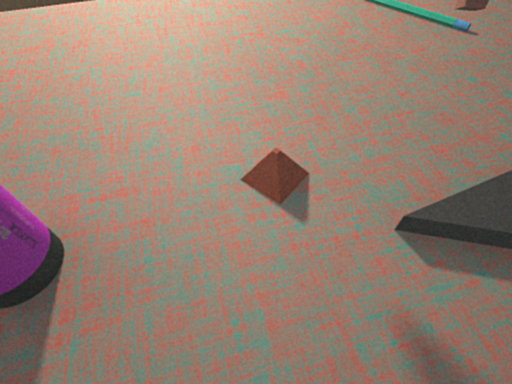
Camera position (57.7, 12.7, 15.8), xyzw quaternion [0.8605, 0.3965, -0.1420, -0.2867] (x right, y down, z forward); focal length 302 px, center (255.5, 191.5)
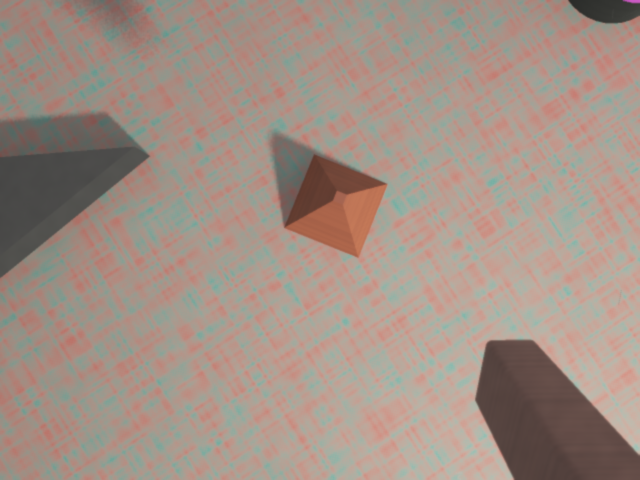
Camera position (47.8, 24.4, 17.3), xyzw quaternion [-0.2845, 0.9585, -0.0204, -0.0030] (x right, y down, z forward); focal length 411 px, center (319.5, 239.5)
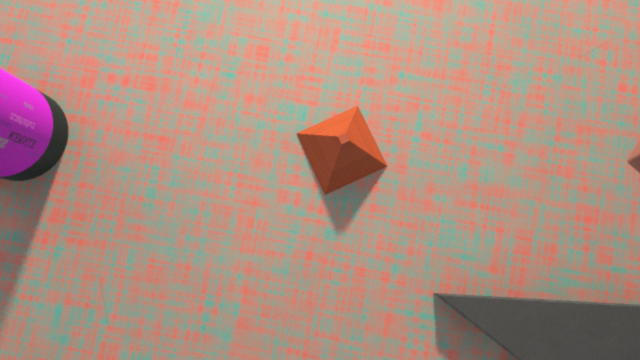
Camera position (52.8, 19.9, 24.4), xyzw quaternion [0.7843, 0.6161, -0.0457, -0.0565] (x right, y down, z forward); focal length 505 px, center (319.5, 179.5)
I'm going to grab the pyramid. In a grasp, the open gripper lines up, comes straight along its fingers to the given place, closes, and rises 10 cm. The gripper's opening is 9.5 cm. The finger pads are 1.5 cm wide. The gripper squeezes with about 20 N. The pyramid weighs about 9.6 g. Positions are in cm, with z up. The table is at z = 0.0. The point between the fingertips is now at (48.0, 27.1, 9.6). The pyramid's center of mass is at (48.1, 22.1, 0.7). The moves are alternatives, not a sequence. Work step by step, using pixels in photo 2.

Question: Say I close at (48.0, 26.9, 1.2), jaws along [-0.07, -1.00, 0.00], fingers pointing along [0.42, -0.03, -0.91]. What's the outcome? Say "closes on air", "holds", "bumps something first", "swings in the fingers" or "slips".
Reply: Open fingertips: (198, 407) and (346, 210)
Their height above the table: 1.2 cm
Way in: a finger hits the pyramid at (344, 200).
Answer: bumps something first

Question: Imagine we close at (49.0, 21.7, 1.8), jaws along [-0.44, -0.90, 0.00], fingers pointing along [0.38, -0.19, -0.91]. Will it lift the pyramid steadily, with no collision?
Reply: Open fingertips: (216, 243) and (431, 117)
Their height above the table: 1.8 cm
Way in: clear.
The fingers overlap it by 1.1 cm from their tips.
They meet a corner or a slope.
That's too steep for friction to hold.
Answer: No
